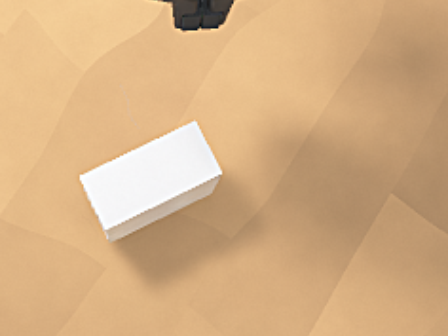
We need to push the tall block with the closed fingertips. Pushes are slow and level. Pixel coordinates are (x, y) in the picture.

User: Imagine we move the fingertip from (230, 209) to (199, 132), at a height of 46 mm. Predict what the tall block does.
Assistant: It slides, and turns counterclockwise by about 45° (seen from above).
